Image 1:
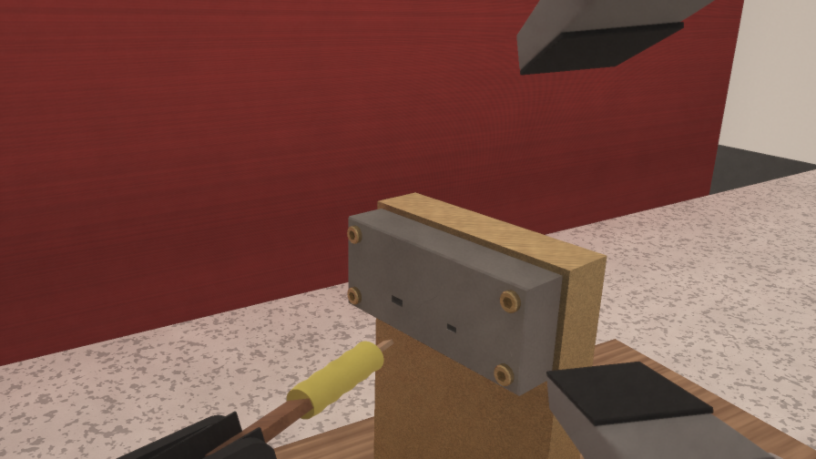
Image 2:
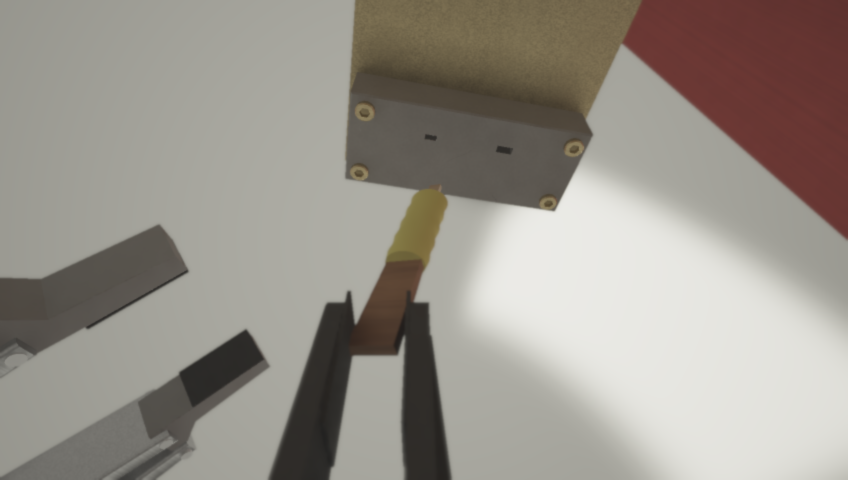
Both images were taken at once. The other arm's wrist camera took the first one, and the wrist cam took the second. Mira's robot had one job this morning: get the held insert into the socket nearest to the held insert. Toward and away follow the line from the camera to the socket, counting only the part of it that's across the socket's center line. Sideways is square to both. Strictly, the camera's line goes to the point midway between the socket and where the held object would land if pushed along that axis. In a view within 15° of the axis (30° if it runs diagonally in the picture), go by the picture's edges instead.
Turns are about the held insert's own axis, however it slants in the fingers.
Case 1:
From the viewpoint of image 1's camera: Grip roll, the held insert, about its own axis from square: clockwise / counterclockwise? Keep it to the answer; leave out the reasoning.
Counterclockwise
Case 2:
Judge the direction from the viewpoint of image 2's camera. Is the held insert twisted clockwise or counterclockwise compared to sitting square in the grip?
Counterclockwise
